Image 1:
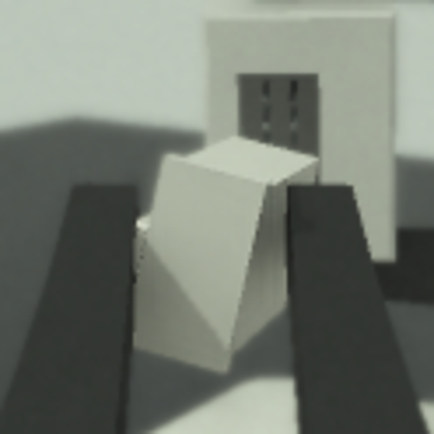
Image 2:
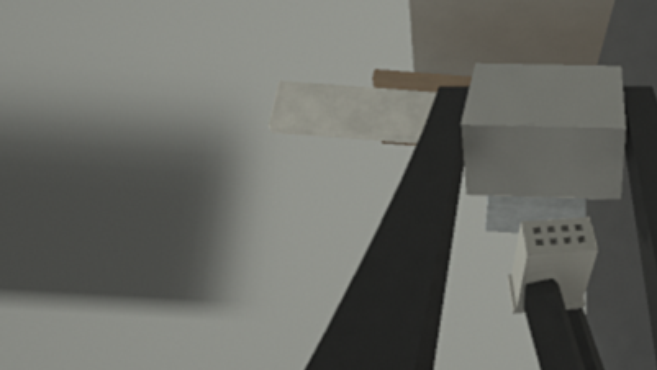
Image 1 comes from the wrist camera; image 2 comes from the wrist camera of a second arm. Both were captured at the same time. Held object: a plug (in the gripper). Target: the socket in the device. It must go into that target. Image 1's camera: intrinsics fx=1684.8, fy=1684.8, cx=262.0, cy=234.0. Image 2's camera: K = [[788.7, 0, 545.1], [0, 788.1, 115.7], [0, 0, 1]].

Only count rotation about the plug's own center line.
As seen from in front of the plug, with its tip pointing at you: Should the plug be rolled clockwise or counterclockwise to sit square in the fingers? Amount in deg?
Clockwise, 12.6°
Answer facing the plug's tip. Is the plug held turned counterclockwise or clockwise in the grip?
Counterclockwise
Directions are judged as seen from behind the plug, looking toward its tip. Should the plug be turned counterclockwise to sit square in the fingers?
Yes
